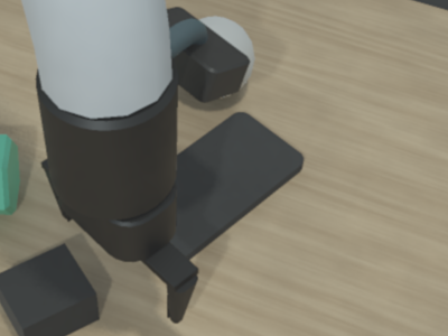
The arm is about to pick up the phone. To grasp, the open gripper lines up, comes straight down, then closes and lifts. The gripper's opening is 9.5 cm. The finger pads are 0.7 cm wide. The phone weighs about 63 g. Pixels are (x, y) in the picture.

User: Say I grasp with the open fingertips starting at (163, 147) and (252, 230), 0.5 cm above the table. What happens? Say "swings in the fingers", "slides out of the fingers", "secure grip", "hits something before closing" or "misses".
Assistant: secure grip
